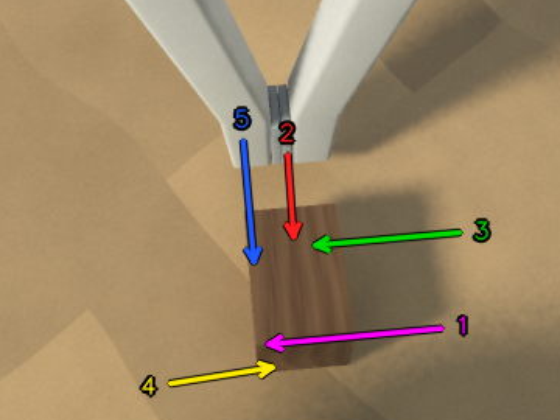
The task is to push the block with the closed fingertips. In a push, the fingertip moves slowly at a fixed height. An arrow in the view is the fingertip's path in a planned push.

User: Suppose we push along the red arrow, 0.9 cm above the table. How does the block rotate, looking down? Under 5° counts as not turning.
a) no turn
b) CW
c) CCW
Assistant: a
